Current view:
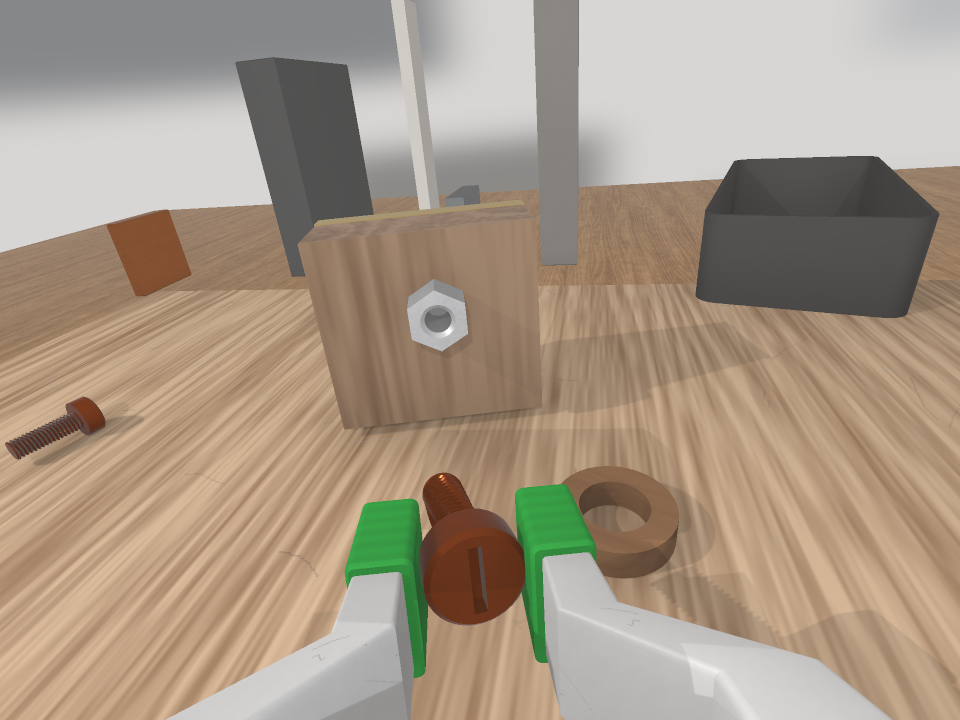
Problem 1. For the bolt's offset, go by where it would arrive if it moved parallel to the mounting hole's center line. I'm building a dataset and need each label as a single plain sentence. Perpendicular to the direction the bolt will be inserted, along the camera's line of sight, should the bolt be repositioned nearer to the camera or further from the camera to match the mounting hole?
It should be repositioned nearer to the camera.

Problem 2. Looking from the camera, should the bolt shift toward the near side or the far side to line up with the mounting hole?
Near side

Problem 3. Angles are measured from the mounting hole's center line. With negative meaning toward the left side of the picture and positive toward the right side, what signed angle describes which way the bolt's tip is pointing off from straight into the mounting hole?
-9°

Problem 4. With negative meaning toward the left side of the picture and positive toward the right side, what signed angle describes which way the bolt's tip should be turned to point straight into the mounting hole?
+9°

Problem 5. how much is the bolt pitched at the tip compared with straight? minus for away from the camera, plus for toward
-15°
